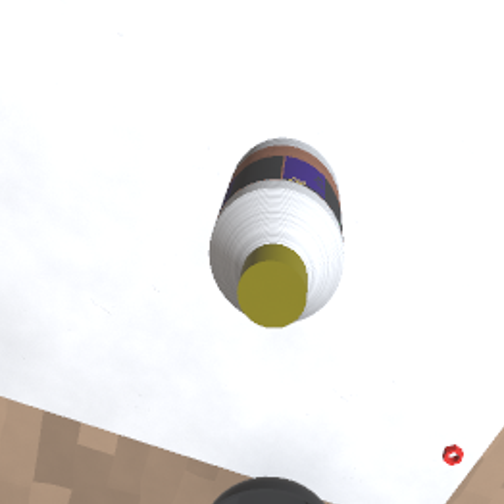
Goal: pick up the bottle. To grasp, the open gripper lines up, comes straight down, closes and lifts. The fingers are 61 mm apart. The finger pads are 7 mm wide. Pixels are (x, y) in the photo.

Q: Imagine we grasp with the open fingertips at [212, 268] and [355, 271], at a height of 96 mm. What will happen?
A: It's held firmly, and lifts cleanly.
